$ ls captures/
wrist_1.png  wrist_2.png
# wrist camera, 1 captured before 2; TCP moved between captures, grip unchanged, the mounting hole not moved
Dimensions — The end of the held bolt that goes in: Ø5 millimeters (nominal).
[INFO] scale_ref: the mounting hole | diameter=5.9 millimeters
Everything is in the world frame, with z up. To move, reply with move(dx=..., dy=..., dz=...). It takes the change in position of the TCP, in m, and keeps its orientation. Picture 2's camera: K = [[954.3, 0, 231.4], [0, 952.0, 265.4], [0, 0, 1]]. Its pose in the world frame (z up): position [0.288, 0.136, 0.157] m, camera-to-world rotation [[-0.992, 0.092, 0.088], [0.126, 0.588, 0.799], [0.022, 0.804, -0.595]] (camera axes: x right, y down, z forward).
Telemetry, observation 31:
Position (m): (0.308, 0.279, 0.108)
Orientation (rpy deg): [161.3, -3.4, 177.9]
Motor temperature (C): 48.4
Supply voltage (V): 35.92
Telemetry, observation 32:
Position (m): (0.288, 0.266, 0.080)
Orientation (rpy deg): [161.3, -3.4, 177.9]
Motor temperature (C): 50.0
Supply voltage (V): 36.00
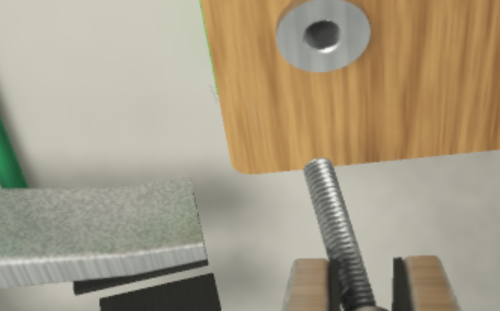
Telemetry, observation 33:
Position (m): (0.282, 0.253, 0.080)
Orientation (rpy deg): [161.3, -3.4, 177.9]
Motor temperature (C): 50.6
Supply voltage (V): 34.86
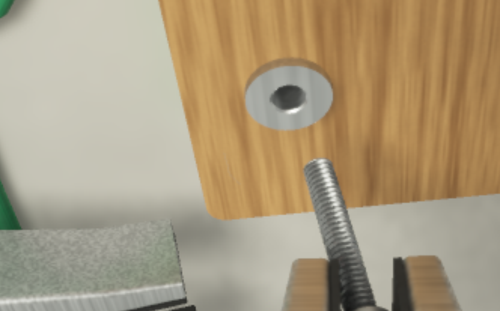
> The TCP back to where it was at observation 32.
move(dx=0.006, dy=0.013, dz=0.000)

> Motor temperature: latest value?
50.6 C

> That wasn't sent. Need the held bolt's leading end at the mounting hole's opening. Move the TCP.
move(dx=0.004, dy=0.000, dz=-0.016)
